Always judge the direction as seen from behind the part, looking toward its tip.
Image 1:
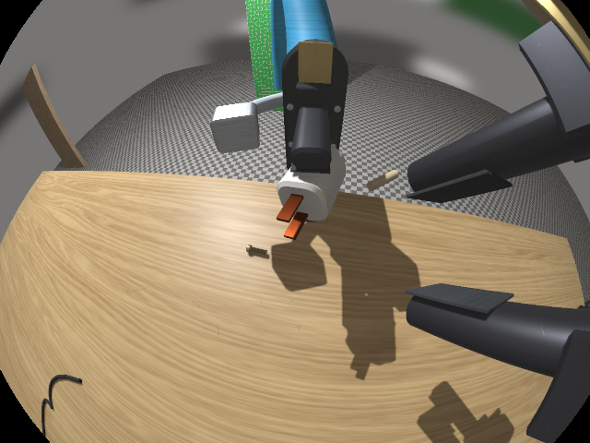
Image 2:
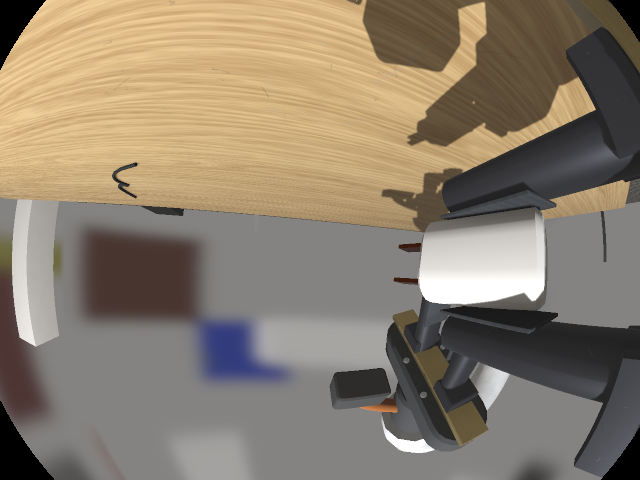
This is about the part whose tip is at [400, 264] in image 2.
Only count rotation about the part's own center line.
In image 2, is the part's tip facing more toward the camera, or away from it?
away

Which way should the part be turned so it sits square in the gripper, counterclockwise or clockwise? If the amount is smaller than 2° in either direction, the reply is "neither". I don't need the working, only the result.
counterclockwise

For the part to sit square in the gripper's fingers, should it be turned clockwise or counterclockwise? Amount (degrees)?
12° counterclockwise
